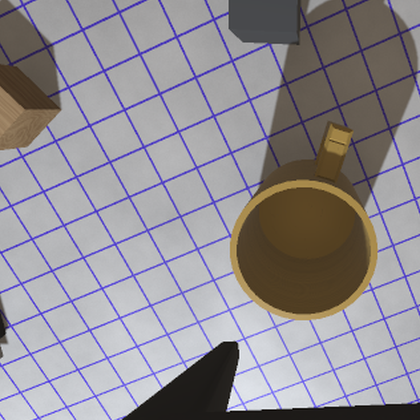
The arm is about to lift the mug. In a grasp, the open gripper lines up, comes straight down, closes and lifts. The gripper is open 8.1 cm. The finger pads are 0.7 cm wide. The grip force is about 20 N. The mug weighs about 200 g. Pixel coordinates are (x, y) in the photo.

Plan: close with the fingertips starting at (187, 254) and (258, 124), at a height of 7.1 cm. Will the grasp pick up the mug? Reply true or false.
false
